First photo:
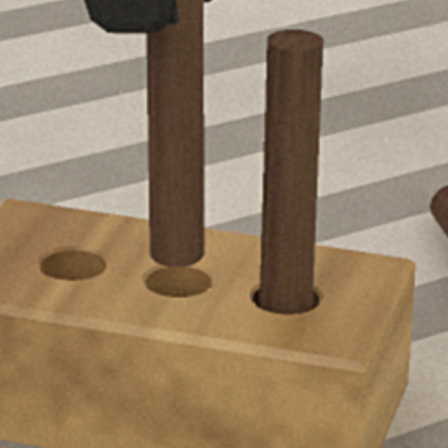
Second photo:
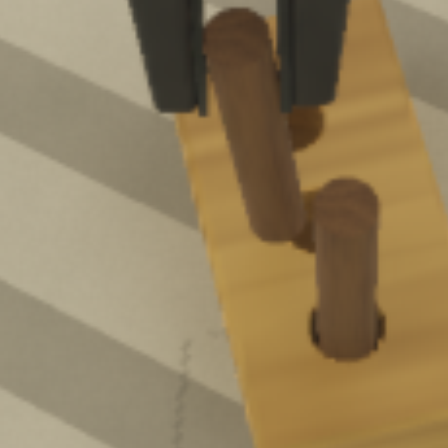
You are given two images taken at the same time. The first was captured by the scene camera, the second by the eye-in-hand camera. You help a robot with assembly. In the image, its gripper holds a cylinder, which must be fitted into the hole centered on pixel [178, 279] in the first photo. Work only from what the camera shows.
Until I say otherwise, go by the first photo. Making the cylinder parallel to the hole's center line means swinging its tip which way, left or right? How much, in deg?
1° left
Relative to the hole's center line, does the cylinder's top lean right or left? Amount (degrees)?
1° left
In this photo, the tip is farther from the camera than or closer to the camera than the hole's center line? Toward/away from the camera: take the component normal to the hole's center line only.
Closer
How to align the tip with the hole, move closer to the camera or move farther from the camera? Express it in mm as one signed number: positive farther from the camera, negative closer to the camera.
+4.6
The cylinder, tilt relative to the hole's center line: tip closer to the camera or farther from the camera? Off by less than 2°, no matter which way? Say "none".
Farther
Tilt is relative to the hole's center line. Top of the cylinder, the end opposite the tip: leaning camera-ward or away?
Camera-ward
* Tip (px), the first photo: (177, 253)
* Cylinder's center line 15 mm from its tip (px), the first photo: (175, 128)
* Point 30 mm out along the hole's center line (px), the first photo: (181, 24)
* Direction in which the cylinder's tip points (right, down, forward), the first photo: [-0.03, 0.88, 0.47]
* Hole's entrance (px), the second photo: (317, 219)
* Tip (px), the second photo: (277, 217)
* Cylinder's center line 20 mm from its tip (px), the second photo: (257, 133)
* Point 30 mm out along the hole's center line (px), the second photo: (312, 88)
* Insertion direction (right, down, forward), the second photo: [0.08, 0.44, 0.89]
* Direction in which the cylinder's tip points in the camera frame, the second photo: [0.13, 0.43, 0.89]
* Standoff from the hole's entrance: 5.7 mm
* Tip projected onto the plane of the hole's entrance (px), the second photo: (279, 239)
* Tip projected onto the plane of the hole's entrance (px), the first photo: (176, 300)
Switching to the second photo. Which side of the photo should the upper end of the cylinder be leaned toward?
The right.
